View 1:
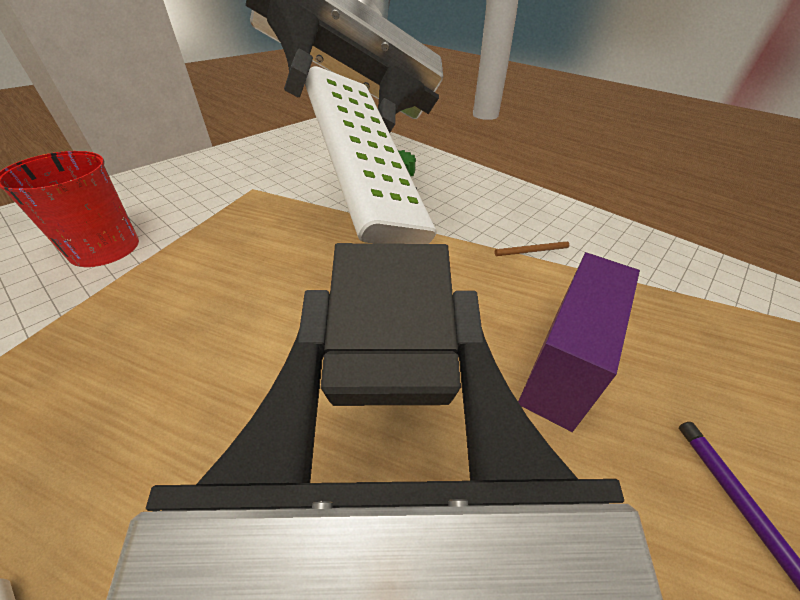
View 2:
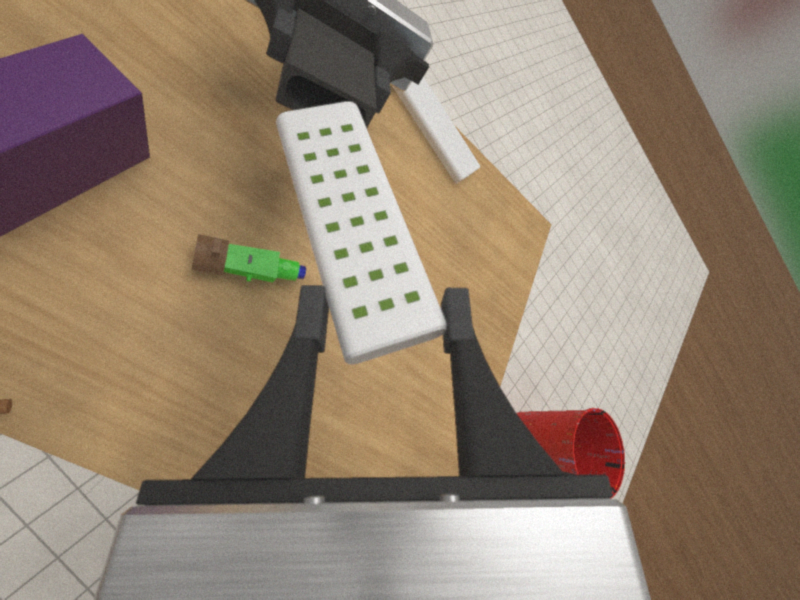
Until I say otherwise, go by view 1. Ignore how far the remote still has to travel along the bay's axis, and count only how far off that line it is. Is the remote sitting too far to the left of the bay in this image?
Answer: No
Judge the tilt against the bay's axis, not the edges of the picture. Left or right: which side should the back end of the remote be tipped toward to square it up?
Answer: Right
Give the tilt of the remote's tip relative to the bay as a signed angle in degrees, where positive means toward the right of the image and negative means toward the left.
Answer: +18°
